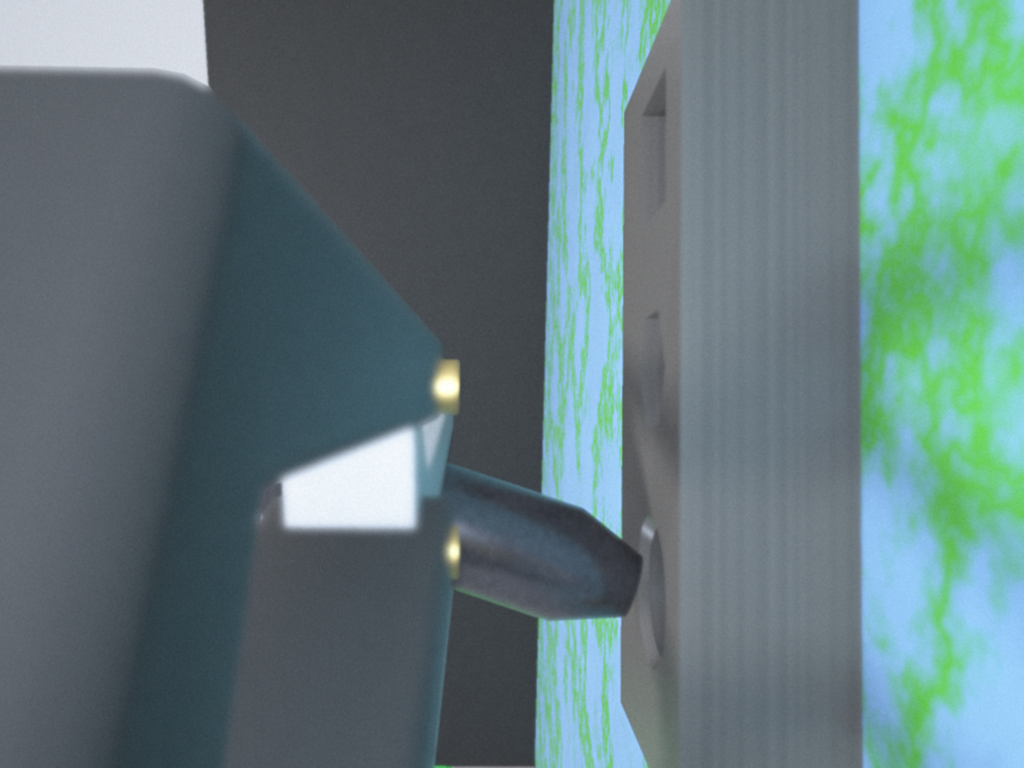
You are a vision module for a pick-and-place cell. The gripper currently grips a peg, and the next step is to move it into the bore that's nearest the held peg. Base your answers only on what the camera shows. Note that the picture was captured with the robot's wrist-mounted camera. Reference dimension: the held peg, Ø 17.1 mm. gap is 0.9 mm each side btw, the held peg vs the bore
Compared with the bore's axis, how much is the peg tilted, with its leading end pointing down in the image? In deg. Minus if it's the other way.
18

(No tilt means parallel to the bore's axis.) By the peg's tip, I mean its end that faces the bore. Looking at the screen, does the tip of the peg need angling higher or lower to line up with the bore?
Higher

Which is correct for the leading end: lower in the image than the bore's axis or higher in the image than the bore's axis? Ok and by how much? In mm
1 mm higher

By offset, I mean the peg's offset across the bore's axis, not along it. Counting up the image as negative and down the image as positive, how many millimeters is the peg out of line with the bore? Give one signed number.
-1 mm

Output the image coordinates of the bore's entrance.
[650, 591]

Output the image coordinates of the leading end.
[632, 586]

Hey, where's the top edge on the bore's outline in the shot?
[648, 526]

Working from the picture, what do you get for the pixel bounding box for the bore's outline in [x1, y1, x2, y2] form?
[639, 526, 663, 658]

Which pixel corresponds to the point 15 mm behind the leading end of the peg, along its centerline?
[535, 553]

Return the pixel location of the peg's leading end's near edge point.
[638, 586]

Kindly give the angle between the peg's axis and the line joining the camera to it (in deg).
80

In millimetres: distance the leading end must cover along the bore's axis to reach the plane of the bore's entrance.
3 mm

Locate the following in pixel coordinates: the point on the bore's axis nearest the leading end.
[631, 591]

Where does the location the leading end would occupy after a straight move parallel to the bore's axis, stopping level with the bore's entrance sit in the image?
[651, 586]

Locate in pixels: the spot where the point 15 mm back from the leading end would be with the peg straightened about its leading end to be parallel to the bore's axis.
[530, 585]
